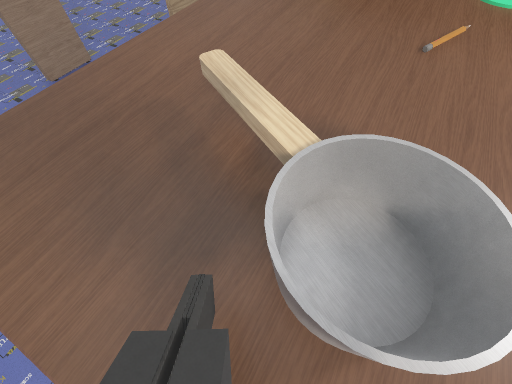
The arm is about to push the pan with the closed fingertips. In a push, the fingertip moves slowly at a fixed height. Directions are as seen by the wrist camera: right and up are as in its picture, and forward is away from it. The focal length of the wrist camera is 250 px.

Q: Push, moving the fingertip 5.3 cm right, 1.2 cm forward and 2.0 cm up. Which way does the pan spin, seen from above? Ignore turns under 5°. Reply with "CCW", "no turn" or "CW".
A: no turn

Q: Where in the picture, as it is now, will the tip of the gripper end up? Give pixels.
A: [307, 246]

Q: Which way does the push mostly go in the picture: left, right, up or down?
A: right

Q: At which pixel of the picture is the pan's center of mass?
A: [349, 233]

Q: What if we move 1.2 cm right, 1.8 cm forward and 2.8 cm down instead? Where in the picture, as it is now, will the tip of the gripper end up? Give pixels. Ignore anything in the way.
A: [231, 330]

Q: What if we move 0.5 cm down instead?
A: [203, 303]

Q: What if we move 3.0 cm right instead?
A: [265, 293]

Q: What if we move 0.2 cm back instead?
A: [202, 294]

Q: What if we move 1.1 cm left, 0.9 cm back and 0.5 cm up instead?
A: [174, 289]

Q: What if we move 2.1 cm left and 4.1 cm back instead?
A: [111, 345]

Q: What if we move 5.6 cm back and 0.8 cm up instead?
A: [158, 349]
